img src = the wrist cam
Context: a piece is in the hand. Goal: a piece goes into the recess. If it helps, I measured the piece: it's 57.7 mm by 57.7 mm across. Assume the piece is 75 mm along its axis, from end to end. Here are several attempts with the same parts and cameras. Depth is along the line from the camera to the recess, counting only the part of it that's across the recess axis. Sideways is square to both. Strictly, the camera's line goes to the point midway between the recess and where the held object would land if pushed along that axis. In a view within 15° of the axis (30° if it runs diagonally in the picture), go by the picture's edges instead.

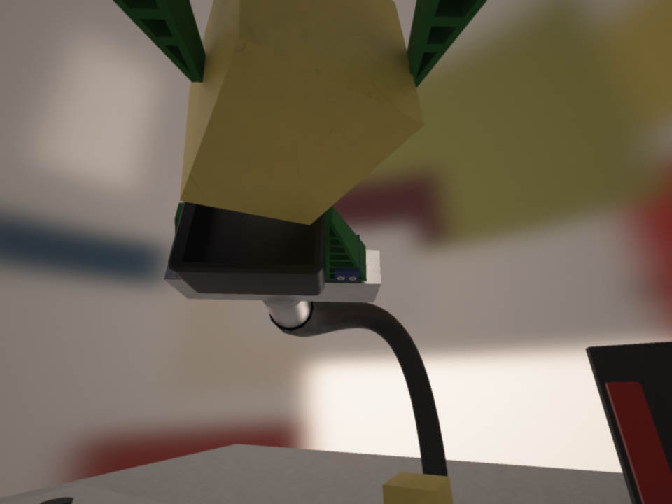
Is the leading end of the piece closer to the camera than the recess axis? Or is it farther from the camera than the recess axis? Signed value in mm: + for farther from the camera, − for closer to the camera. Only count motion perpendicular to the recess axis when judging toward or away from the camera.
6.4
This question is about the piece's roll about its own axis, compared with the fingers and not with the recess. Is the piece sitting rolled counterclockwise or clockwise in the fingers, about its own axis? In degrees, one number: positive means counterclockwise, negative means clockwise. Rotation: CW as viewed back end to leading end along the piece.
7.6
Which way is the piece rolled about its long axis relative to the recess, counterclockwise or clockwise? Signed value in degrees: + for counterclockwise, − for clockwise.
7.8
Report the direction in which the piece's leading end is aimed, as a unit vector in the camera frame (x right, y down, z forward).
[-0.54, 0.35, 0.77]
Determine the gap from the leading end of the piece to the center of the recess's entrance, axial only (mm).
28.7 mm

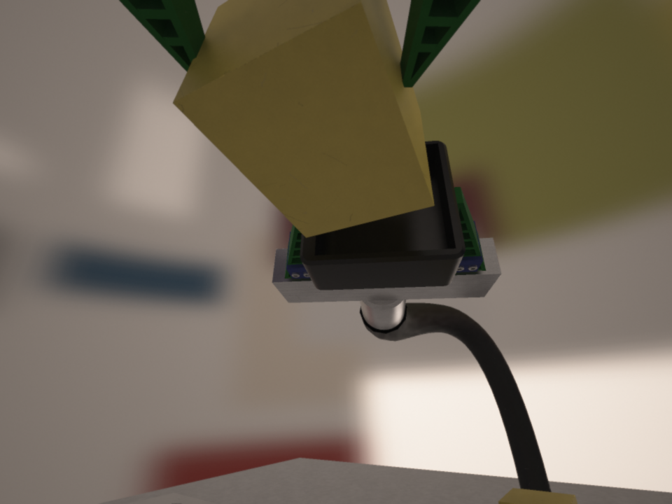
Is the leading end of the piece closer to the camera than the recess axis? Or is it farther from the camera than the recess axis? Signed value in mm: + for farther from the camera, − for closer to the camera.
0.5
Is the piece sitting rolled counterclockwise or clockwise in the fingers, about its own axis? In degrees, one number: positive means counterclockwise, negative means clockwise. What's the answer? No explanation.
-1.4
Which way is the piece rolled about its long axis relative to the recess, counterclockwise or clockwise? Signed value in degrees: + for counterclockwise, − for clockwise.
0.0
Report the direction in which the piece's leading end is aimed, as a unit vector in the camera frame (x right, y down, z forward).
[0.44, 0.48, 0.76]
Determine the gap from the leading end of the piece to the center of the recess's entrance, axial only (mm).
17.6 mm

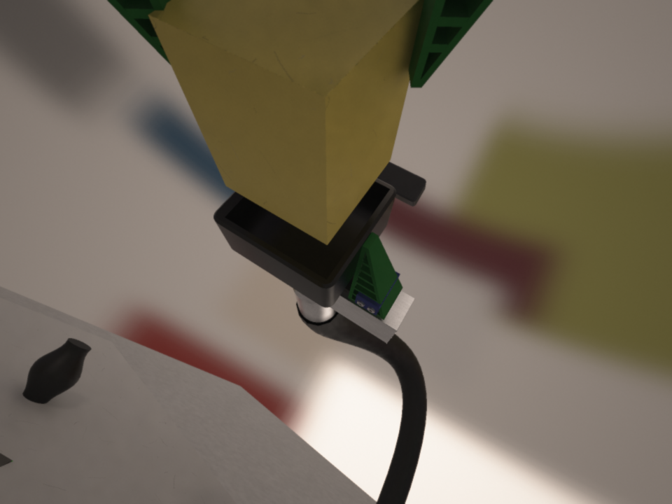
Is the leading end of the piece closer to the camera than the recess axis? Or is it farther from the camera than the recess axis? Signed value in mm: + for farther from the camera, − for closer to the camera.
1.8
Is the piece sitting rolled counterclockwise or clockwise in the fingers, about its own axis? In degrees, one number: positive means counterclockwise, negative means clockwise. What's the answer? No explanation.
-31.8
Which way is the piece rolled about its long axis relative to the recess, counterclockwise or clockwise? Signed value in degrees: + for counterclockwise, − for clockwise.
0.0
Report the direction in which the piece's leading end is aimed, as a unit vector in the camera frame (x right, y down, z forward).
[-0.02, 0.44, 0.90]
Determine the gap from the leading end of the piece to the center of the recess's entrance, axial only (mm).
22.7 mm

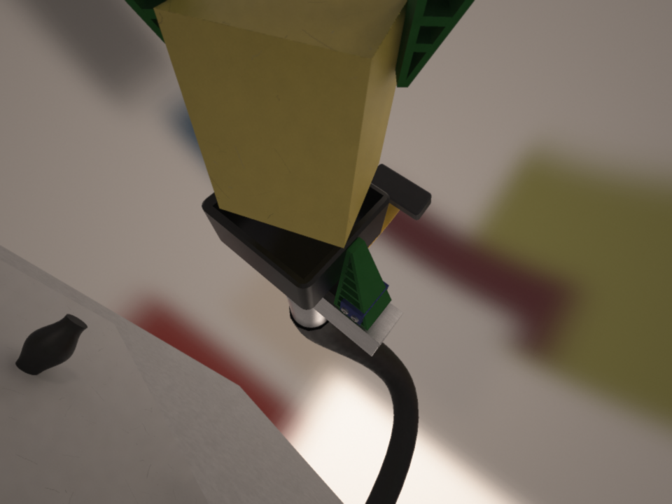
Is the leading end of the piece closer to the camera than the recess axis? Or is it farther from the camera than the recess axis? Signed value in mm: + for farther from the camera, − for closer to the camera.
-5.9
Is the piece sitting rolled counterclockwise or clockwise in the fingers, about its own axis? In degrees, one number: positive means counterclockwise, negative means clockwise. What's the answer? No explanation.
-18.3
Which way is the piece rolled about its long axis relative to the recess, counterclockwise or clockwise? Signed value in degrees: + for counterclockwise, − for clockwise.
20.2
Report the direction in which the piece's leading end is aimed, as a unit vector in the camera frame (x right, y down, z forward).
[-0.07, 0.57, 0.82]
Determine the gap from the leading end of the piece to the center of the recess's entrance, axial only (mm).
20.4 mm

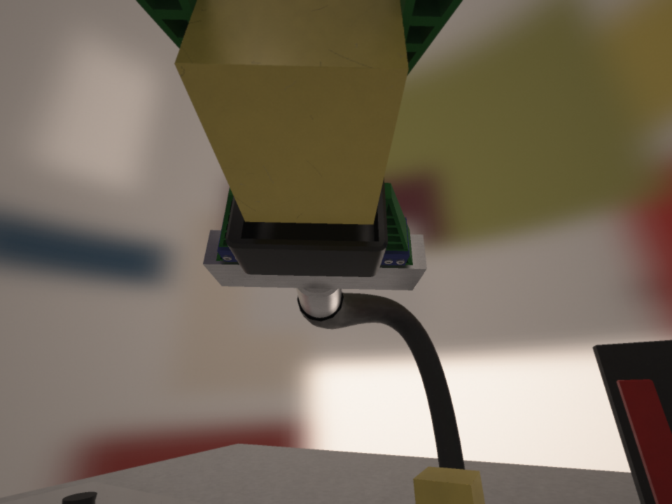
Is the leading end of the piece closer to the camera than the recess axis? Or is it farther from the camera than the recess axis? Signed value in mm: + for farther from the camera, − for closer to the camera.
0.0
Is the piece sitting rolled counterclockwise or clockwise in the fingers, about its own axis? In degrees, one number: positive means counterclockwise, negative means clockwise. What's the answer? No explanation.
0.0
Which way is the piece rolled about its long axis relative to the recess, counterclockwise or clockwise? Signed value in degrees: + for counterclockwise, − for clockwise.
0.0
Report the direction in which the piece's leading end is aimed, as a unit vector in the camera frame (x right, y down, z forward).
[-0.01, 0.44, 0.90]
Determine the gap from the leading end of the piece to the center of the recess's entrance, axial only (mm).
9.2 mm

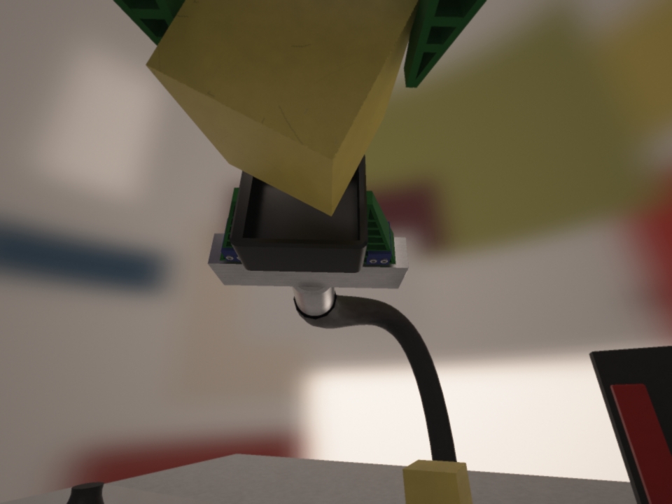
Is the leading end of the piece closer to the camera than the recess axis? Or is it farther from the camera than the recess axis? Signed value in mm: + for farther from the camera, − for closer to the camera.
3.5
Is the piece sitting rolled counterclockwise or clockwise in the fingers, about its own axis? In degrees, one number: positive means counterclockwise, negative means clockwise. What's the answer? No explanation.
-26.2
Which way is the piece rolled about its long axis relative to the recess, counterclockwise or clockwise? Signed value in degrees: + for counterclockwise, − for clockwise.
-26.1
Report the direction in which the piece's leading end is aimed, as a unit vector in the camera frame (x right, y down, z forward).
[-0.02, 0.09, 1.00]
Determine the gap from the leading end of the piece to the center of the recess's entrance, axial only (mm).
36.6 mm

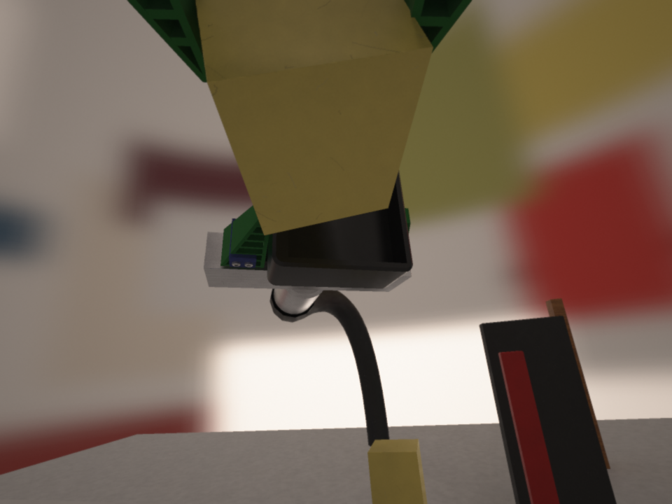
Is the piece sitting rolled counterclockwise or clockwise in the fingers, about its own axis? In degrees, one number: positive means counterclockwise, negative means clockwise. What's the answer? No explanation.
15.9
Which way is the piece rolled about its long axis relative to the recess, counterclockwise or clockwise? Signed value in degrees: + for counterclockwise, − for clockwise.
11.6
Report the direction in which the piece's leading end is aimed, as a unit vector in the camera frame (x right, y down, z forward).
[-0.01, 0.44, 0.90]
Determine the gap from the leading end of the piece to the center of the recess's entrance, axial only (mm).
21.2 mm

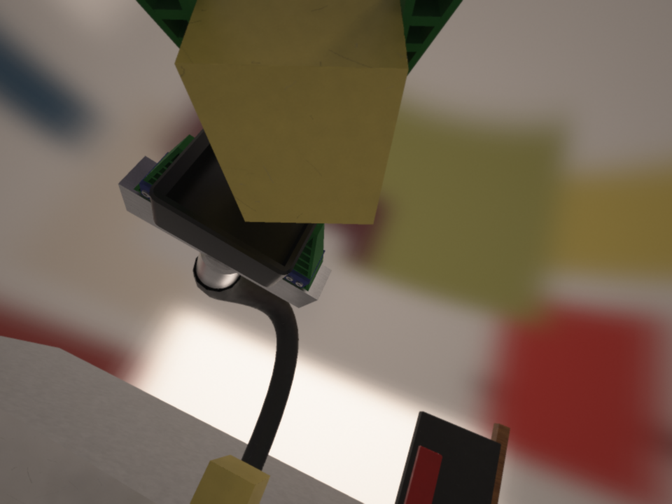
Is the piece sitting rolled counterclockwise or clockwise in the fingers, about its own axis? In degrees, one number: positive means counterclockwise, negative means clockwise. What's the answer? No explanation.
0.0
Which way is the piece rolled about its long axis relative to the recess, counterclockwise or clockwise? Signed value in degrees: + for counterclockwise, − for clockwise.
22.2
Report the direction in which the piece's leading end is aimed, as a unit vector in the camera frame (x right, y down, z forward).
[-0.01, 0.44, 0.90]
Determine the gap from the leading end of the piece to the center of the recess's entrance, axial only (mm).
26.3 mm
